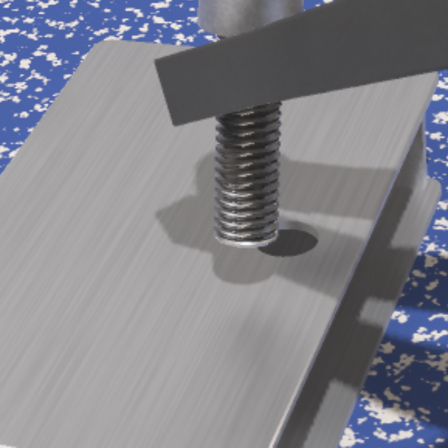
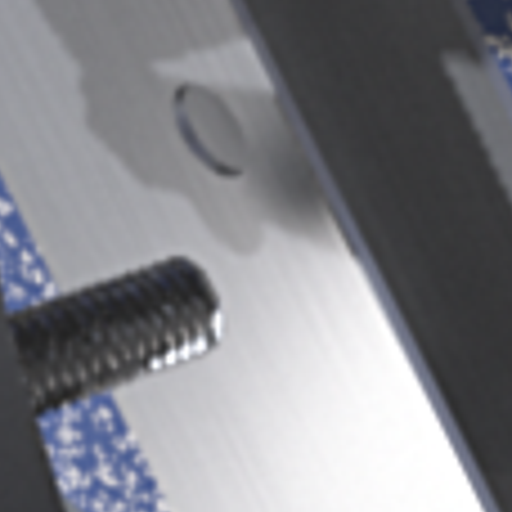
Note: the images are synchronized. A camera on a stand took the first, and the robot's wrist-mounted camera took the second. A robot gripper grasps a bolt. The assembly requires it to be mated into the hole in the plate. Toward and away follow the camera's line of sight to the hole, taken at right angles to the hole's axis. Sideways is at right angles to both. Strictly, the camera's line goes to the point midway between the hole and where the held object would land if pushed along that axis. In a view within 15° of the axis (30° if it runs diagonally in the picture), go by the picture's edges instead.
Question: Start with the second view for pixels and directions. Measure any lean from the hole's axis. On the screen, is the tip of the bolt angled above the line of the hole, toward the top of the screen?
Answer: No
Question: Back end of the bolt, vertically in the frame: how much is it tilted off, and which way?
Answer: 12°, up
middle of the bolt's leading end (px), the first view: (246, 236)
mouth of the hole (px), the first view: (286, 238)
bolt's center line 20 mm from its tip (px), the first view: (248, 132)
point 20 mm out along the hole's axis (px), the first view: (280, 148)
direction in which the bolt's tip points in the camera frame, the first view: [0.00, 0.96, 0.29]
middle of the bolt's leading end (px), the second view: (194, 303)
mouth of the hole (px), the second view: (209, 130)
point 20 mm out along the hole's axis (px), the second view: (77, 210)
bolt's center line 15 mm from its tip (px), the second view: (85, 341)
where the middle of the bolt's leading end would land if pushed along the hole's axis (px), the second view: (262, 257)
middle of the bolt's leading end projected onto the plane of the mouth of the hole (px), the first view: (249, 286)
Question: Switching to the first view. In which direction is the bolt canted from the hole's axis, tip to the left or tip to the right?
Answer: left
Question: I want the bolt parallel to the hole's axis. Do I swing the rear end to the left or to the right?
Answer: left
